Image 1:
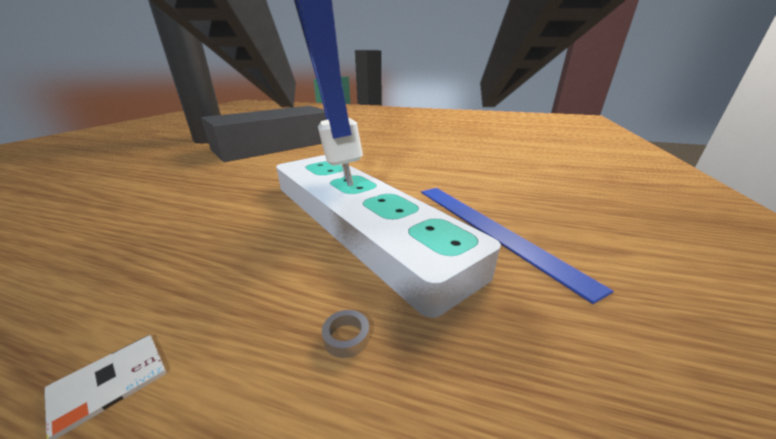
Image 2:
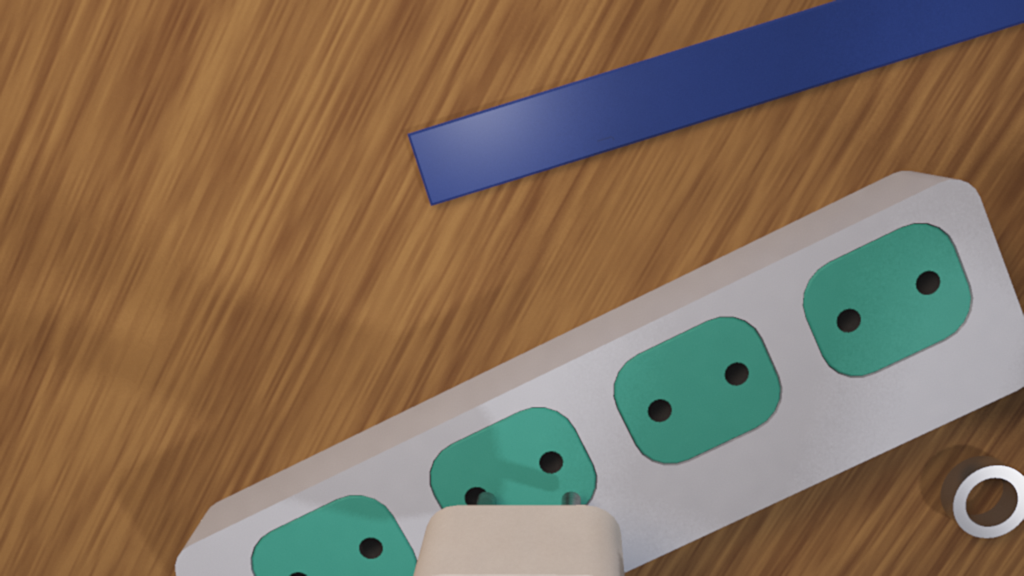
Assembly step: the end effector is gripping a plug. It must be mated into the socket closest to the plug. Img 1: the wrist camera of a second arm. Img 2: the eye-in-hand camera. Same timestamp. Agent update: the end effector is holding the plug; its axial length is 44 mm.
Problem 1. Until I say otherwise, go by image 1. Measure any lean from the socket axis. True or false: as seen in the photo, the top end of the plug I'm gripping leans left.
True
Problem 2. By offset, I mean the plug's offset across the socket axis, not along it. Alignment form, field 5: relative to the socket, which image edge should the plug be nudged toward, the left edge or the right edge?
Right edge
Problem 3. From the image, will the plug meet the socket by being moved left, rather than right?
No
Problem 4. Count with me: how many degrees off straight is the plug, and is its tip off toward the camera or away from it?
6 degrees, toward the camera.
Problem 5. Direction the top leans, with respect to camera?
Away from the camera.
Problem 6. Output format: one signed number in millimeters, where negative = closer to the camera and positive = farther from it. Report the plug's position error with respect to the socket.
-3.5
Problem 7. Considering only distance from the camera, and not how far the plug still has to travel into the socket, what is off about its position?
It is too close to the camera
